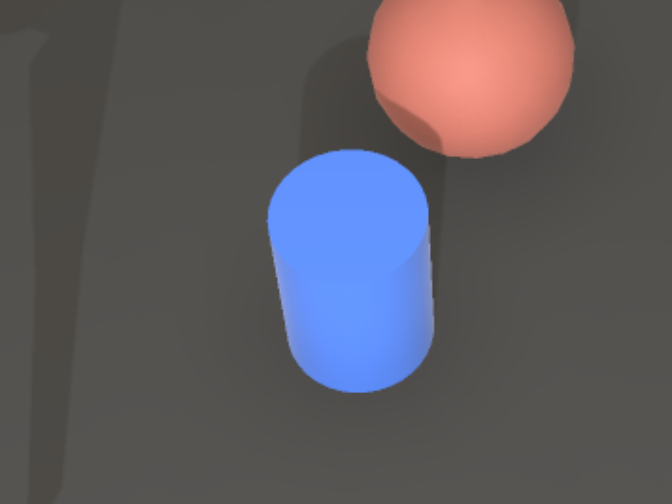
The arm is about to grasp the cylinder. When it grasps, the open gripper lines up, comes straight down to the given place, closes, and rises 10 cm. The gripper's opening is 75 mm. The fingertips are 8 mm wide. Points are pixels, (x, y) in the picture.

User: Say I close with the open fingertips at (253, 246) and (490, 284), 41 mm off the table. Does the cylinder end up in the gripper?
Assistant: Yes.
